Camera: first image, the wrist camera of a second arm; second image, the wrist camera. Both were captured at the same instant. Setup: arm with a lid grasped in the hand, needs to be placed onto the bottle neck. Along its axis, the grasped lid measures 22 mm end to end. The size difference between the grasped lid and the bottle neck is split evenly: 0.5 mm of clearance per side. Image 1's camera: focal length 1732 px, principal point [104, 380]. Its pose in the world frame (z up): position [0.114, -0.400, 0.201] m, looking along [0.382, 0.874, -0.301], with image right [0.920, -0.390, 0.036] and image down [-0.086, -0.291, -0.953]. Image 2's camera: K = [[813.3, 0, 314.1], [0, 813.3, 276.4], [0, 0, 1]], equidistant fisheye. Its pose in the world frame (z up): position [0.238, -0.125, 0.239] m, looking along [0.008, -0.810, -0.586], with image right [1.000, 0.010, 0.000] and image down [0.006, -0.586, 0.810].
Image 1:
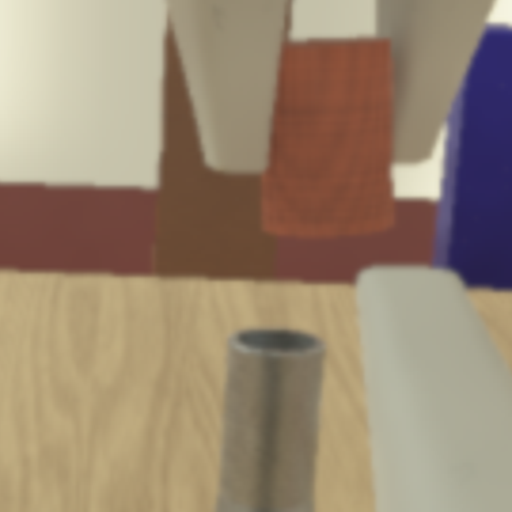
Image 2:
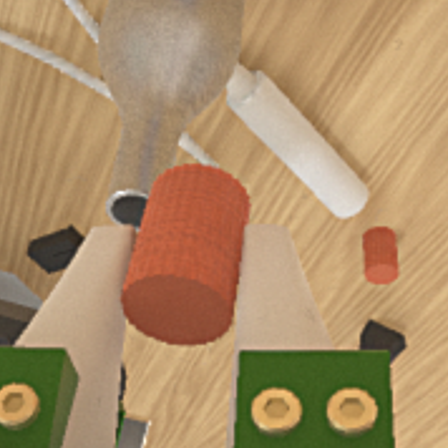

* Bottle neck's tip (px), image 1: [276, 340]
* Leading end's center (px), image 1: [328, 225]
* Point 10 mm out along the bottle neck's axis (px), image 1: [282, 254]
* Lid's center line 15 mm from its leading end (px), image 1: [325, 102]
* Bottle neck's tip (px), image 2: [136, 212]
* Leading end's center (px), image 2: [200, 201]
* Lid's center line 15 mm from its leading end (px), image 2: [184, 273]
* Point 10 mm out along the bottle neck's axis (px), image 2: [128, 256]
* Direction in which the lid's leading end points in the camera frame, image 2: [0.06, -0.75, 0.66]
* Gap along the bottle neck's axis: 9.6 mm
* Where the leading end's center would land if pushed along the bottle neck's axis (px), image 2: [205, 157]
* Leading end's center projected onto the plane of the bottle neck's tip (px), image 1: [322, 301]
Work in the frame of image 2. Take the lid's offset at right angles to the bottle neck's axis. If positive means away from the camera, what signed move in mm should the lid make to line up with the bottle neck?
+16.5 mm
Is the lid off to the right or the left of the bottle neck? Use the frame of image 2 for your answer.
It's off to the right.
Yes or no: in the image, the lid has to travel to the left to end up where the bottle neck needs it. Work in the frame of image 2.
Yes
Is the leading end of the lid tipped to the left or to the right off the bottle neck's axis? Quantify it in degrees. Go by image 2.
5 degrees right
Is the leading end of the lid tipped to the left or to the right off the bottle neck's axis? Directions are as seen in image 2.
Right
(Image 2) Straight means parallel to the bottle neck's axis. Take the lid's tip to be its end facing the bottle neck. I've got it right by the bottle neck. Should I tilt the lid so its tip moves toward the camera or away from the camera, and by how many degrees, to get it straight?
Tip toward the camera, 4°
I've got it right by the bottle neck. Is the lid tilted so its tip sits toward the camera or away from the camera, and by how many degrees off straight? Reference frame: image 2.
Tip away from the camera, 4°
